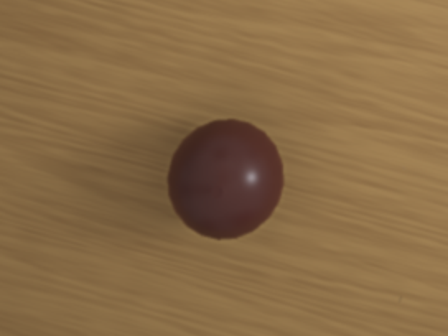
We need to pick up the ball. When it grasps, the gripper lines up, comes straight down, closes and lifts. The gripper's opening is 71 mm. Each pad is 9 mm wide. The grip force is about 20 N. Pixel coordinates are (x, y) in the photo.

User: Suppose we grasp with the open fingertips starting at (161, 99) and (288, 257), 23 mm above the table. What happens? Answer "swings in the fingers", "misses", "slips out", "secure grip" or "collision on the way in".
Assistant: secure grip
